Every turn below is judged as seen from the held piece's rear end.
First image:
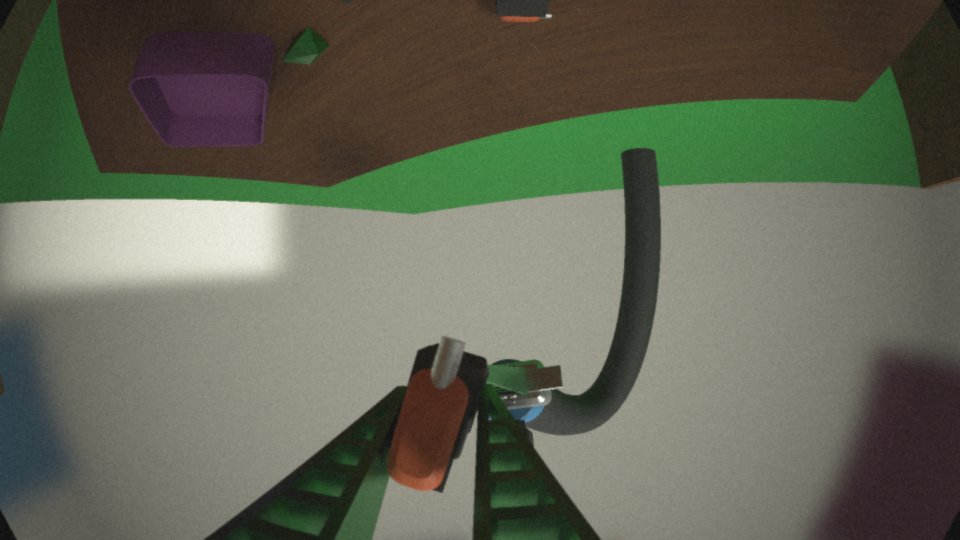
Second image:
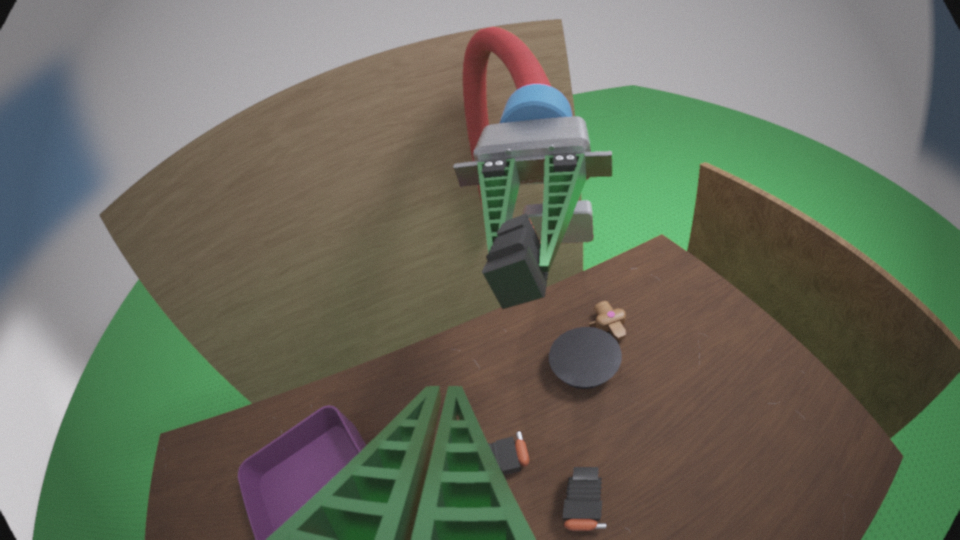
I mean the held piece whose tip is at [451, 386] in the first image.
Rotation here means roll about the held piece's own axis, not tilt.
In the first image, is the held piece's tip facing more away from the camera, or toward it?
away
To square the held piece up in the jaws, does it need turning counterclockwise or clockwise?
counterclockwise
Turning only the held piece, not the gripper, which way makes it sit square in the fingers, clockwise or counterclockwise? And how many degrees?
counterclockwise, 18.6°
